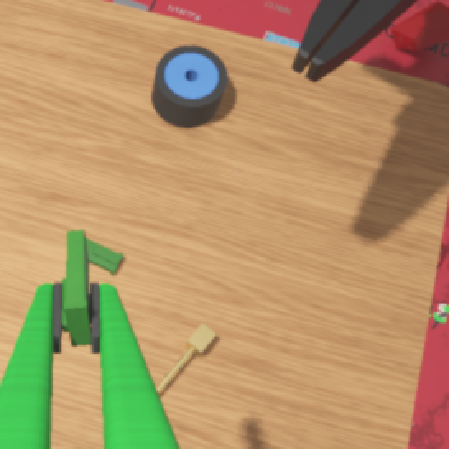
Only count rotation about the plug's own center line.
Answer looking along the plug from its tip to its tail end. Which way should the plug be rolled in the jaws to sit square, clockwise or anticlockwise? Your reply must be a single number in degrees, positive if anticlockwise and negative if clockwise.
+8
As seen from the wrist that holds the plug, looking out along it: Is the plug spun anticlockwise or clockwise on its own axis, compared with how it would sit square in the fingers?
Anticlockwise
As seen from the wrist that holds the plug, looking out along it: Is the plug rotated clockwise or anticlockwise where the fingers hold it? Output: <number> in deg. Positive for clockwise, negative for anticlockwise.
-8
